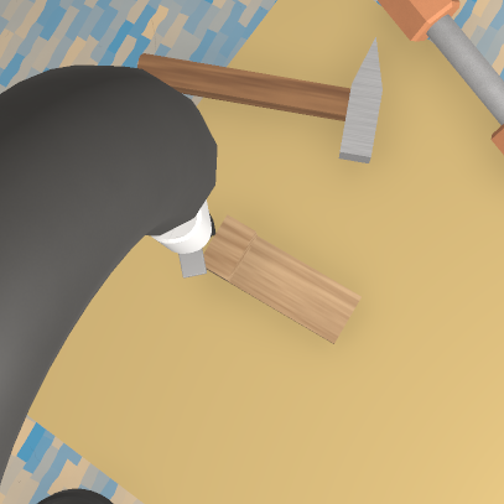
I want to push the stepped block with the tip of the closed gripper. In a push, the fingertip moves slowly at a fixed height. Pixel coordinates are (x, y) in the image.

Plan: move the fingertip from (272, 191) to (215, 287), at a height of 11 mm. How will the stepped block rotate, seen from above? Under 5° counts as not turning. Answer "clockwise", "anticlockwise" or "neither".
anticlockwise
